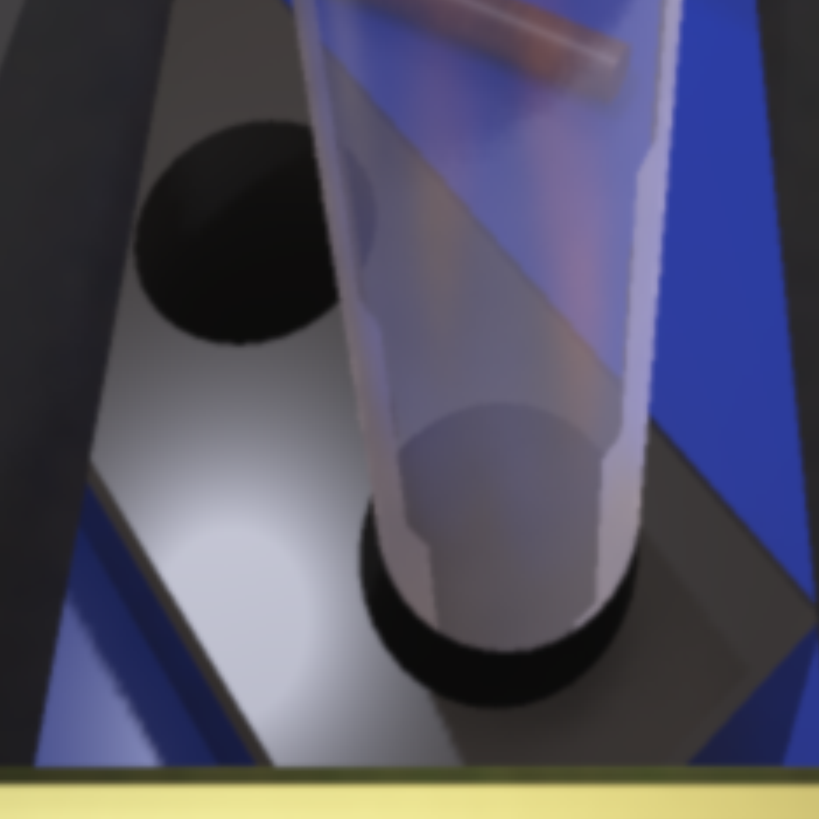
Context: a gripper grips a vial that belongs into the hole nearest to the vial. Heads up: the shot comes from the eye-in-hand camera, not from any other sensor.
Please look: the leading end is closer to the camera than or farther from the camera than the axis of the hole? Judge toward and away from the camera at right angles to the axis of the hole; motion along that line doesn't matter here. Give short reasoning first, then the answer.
Leading end at [508, 505], hole at [498, 545]
Gap along the axis ≈ 13.0 mm
Pushed straight in, it lands at [510, 559]
Its miss has a component of 14.9 px closer to the camera
Scale that way ≈ 10.79 px/mm
Offset = 14.9 / 10.79 = 1.4 mm
Answer: closer
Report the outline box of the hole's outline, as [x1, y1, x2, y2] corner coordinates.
[358, 403, 637, 708]
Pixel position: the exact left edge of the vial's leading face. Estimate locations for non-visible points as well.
[390, 514]
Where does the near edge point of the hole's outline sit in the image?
[505, 708]
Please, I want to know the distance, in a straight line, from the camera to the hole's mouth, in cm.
19.2 cm
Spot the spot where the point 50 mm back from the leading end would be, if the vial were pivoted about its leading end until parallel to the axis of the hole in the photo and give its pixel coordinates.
[497, 230]
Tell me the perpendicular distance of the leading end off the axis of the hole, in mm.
1.8 mm
